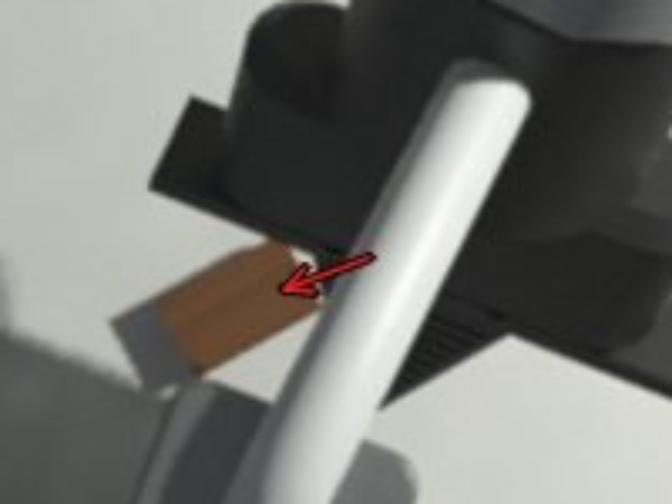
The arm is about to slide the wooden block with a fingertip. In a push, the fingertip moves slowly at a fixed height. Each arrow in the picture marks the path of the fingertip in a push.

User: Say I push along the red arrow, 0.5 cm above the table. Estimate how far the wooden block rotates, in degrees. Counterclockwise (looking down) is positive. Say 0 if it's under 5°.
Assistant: 0
